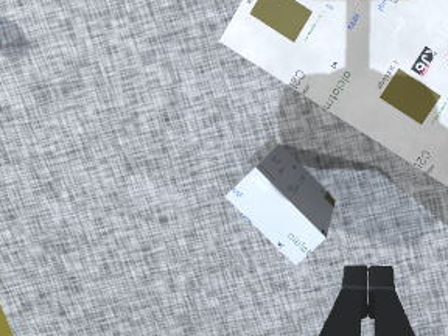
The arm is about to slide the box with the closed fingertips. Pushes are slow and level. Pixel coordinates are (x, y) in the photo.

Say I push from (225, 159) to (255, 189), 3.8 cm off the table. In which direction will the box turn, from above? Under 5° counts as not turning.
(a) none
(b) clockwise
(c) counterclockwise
c
